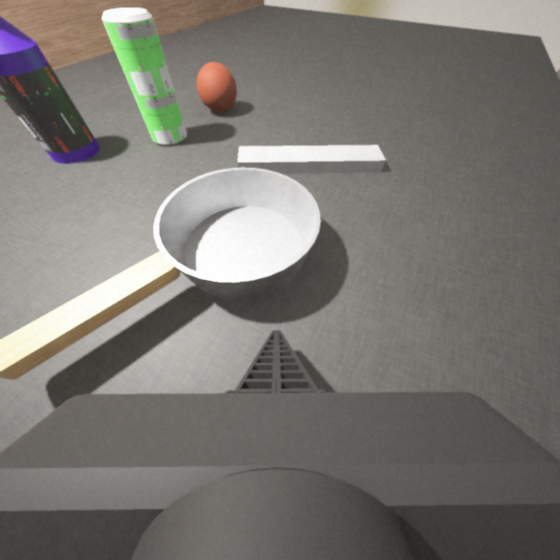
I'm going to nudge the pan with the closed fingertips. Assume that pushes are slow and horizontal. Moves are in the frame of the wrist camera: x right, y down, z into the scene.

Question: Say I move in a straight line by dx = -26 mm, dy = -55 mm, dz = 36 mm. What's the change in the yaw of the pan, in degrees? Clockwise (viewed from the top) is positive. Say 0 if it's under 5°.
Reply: 0

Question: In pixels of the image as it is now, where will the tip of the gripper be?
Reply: [248, 267]

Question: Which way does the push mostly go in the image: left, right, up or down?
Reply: up

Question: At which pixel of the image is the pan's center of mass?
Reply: [235, 240]
